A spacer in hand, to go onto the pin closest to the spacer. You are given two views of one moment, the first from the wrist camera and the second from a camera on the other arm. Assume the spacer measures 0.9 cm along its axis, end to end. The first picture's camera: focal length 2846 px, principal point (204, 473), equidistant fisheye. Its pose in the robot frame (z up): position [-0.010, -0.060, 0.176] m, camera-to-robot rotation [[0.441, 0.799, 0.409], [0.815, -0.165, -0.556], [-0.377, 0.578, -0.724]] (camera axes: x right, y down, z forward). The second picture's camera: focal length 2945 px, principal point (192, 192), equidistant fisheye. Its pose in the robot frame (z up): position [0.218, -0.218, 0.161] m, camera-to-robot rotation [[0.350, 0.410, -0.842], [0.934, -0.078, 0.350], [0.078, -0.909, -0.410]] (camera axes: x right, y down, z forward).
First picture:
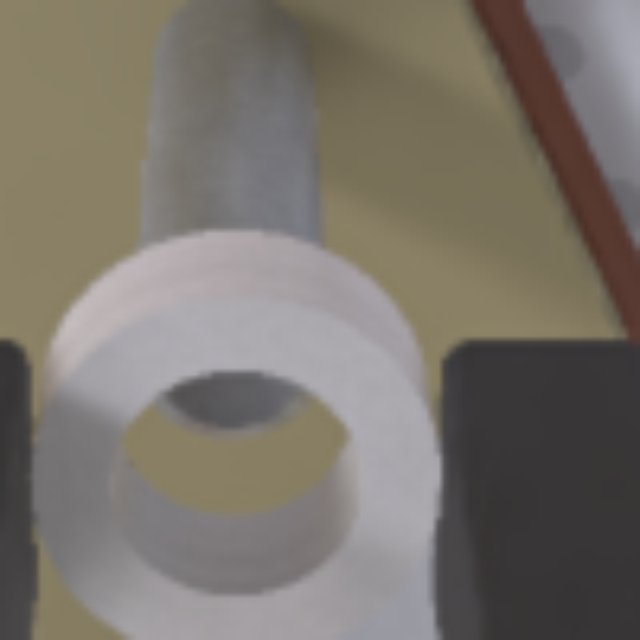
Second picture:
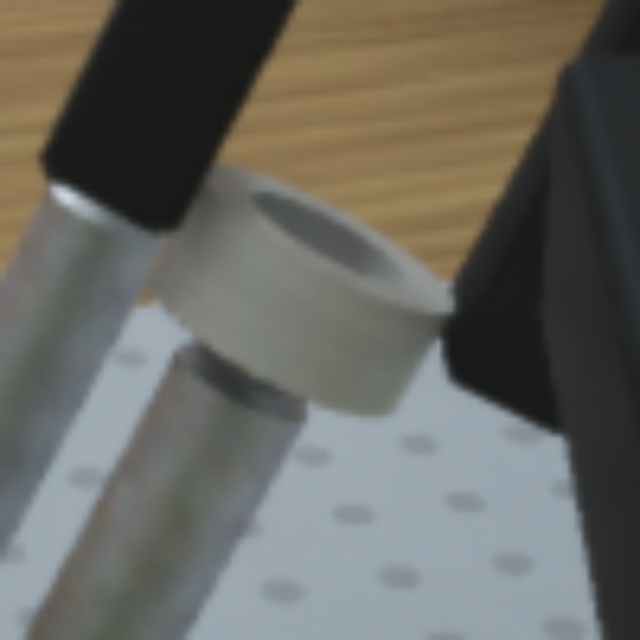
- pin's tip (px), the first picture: (230, 358)
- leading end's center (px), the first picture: (233, 408)
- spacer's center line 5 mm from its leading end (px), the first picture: (235, 451)
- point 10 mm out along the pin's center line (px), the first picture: (230, 444)
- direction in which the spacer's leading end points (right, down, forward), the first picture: [-0.01, -0.45, 0.89]
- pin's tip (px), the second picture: (251, 367)
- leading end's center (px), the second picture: (270, 343)
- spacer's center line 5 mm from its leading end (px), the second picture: (303, 283)
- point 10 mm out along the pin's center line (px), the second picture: (315, 248)
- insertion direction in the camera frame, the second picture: [-0.45, 0.86, 0.23]
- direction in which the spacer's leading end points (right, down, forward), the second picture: [-0.47, 0.86, 0.22]
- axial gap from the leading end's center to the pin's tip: 3 mm
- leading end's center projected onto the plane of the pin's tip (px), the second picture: (252, 375)
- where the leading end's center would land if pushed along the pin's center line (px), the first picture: (233, 386)
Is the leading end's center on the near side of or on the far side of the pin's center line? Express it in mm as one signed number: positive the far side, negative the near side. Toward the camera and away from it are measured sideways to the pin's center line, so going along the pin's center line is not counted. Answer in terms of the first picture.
2
